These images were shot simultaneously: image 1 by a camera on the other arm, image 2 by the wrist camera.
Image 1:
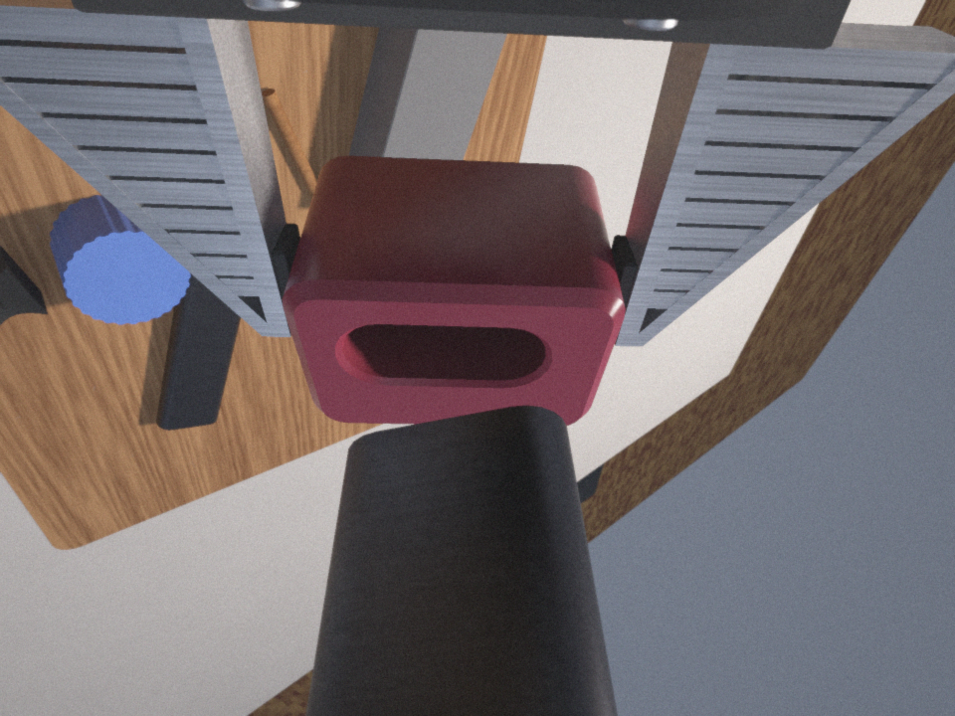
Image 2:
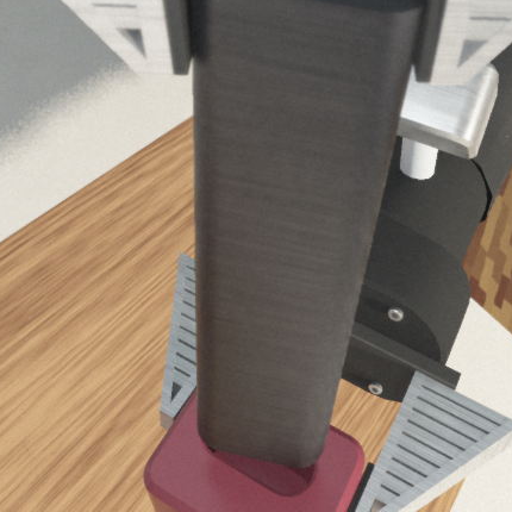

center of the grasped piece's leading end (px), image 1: (455, 446)
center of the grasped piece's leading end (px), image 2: (261, 431)
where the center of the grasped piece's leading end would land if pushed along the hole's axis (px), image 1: (457, 363)
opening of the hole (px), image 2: (258, 445)
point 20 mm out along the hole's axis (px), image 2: (256, 415)
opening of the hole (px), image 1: (444, 358)
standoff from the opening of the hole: 15.9 mm
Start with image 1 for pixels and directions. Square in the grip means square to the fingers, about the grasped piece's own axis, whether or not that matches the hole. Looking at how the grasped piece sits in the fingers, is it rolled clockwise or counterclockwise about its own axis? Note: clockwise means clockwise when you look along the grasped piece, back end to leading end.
clockwise
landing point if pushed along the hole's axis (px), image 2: (262, 454)
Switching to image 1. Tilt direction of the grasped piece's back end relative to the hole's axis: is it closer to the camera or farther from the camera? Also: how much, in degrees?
closer, 5.9°
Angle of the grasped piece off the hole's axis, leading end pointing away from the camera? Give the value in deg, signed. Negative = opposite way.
5.9
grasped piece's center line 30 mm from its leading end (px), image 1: (456, 663)
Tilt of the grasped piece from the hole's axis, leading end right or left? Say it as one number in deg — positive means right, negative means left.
-1.0
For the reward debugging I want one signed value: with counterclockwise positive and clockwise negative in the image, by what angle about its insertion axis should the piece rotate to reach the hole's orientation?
-17.1°
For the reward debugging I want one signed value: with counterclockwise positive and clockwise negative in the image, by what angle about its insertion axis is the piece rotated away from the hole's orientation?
17.1°
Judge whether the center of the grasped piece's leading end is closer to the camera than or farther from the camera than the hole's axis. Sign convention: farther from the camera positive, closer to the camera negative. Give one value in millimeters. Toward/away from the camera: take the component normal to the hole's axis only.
1.3
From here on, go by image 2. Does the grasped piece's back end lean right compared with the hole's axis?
yes
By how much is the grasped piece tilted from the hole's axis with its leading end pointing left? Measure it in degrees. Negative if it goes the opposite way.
4.2
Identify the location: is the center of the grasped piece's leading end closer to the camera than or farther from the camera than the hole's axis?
closer
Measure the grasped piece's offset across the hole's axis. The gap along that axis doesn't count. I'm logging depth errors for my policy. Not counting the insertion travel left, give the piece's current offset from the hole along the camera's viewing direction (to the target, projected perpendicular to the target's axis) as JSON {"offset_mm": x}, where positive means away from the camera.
{"offset_mm": -2.4}
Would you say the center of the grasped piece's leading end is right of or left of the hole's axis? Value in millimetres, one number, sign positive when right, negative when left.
1.0
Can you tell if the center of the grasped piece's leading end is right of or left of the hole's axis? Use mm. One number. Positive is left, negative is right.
-1.0
